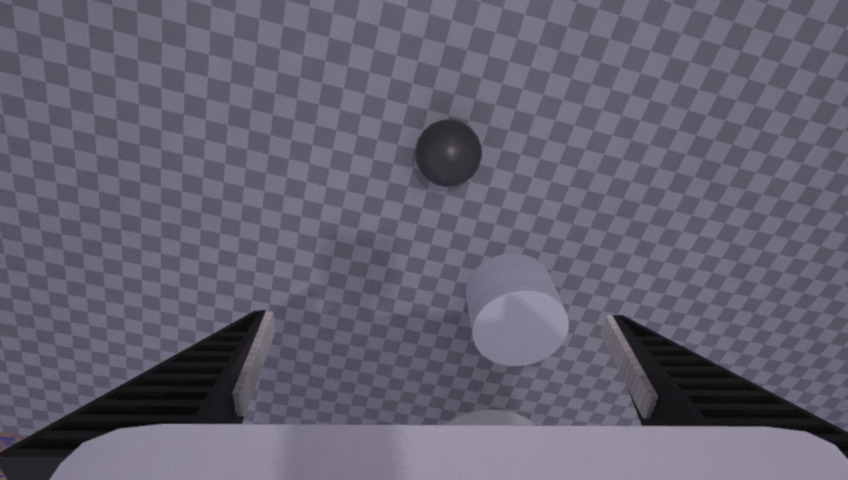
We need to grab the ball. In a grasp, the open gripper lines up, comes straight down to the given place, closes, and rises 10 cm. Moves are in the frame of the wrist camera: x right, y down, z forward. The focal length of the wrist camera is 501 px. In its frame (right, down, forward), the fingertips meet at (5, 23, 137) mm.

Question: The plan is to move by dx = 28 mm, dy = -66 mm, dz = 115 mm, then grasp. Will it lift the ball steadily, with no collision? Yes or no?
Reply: Yes

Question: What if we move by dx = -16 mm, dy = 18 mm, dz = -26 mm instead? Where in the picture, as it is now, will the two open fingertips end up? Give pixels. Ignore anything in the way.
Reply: (165, 423) and (570, 425)

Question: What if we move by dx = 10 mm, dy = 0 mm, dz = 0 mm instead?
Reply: (312, 320) and (639, 324)
